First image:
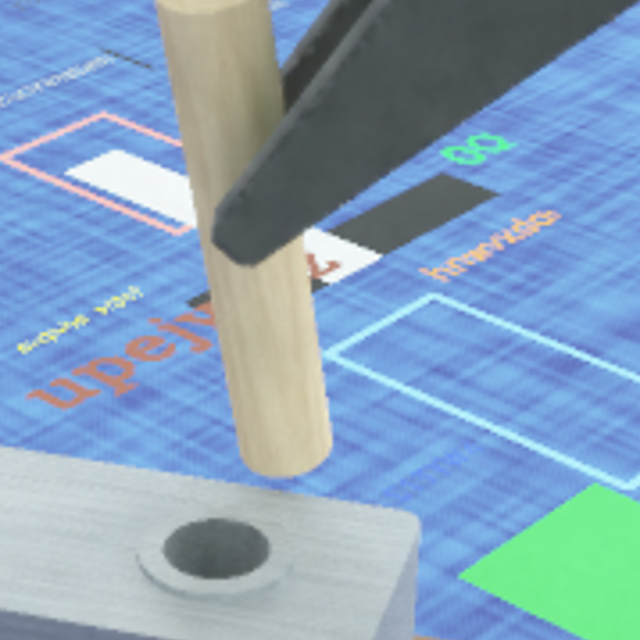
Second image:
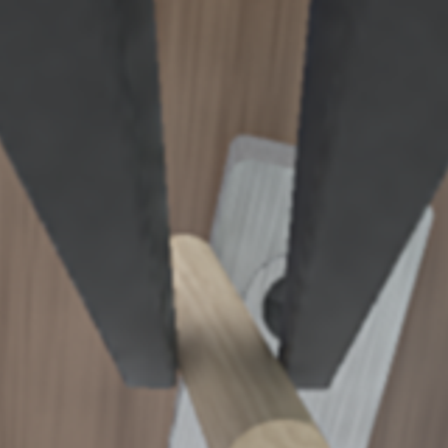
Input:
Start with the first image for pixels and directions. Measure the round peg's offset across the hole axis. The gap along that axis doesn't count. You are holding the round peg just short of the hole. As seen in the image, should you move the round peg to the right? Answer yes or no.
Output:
No
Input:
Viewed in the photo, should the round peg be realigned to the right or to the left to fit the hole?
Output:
Left
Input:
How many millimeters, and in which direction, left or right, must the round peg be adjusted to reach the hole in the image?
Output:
7.6 mm, left
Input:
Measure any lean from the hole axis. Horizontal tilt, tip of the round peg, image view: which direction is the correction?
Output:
Left
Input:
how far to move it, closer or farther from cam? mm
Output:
closer, 17.1 mm
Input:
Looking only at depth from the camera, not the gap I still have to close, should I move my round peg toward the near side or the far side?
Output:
Toward the near side.
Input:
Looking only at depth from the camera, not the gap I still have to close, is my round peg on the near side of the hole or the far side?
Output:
It's on the far side.
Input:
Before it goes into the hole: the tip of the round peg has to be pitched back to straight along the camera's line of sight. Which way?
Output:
Toward the lens
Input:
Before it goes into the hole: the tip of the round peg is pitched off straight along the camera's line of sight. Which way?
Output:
Away from the lens
